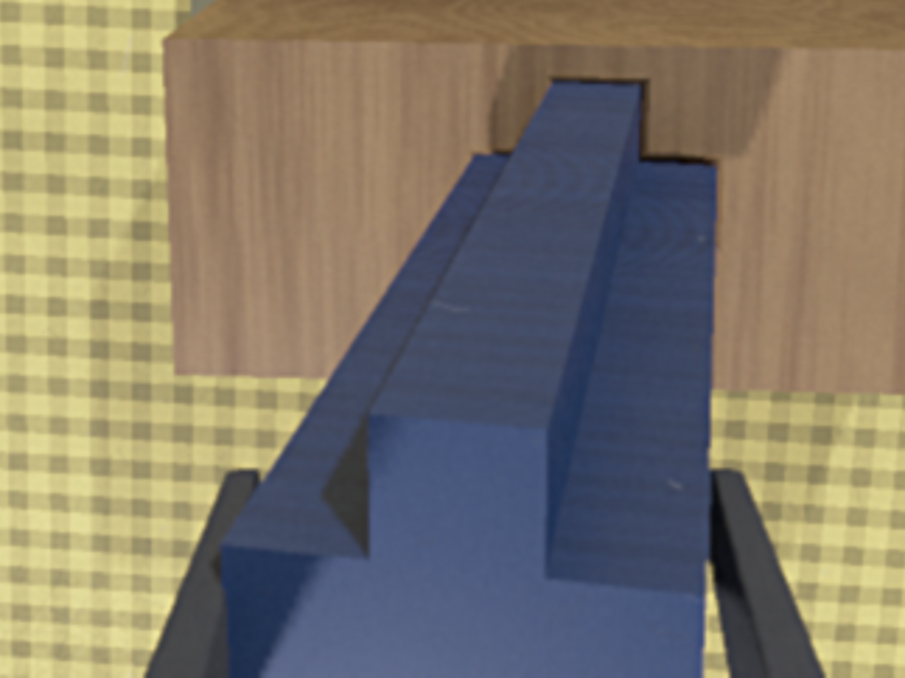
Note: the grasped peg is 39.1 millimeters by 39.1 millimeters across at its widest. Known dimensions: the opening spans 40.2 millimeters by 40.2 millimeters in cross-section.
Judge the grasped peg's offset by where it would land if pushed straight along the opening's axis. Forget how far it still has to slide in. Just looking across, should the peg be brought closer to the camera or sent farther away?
farther away
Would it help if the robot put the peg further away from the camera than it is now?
Yes
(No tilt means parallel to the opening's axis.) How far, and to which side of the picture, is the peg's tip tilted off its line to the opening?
7° to the right
